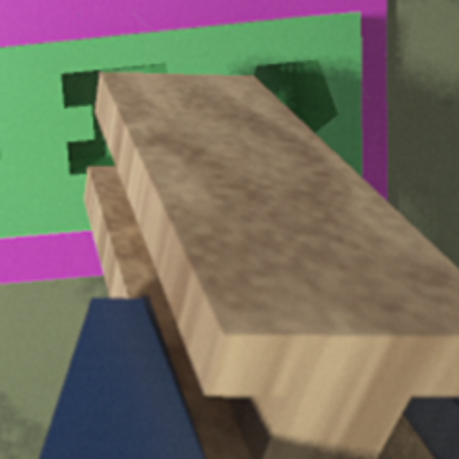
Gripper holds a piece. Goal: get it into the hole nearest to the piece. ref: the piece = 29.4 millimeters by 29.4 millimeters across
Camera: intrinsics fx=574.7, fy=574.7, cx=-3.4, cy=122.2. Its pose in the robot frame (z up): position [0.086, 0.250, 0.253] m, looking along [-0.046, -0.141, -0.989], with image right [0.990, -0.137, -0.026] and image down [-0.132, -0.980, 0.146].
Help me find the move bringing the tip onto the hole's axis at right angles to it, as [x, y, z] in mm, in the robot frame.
[0.7, -4.2, 0.0]

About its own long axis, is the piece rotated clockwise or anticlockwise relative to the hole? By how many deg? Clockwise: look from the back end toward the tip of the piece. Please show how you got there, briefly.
Across its tip, its midline runs from (91, 139) to (235, 142)
Matched to the hole, that would run from (91, 148) to (237, 134)
So it's rolled about 8° clockwise
Final answer: clockwise, 8 deg

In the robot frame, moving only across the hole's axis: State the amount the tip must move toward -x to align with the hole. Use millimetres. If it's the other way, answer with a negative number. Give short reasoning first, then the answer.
Move to the right ≈ 1.2 mm, along [0.99, -0.14, 0.00]
Move toward the bottom of the picture ≈ 4.0 mm, along [-0.14, -0.99, 0.00]
x: 1.2 × 0.99 + 4.0 × -0.14 = 0.6 mm
Final answer: -0.6

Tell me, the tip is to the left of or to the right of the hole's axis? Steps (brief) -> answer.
Tip at (163, 141), hole at (117, 120)
Gap along the axis ≈ 58.3 mm
Pushed straight in, it lands at (113, 107)
Its miss has a component of 4.1 px to the left
Scale that way ≈ 3.32 px/mm
Offset = 4.1 / 3.32 = 1.2 mm
Final answer: left

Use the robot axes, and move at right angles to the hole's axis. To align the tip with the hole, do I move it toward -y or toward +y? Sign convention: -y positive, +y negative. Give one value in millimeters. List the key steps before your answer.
Move to the right ≈ 1.2 mm, along [0.99, -0.14, 0.00]
Move toward the bottom of the picture ≈ 4.0 mm, along [-0.14, -0.99, 0.00]
y: 1.2 × -0.14 + 4.0 × -0.99 = -4.1 mm
Final answer: 4.1

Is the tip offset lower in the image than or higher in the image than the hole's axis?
higher

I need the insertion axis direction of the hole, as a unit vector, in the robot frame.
[0.00, 0.00, -1.00]

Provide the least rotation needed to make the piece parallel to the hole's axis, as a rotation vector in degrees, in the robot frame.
[-20, 0, 0]

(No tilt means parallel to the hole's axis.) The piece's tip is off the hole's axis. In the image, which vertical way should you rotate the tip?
Down

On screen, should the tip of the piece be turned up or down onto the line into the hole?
down

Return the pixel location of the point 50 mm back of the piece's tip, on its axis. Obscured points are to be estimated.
(275, 338)

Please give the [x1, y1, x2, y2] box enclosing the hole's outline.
[62, 63, 171, 174]

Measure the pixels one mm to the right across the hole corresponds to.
3.3

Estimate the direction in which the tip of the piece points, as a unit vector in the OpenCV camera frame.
[-0.02, -0.46, 0.89]

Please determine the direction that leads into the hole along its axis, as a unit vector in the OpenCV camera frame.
[0.03, -0.15, 0.99]
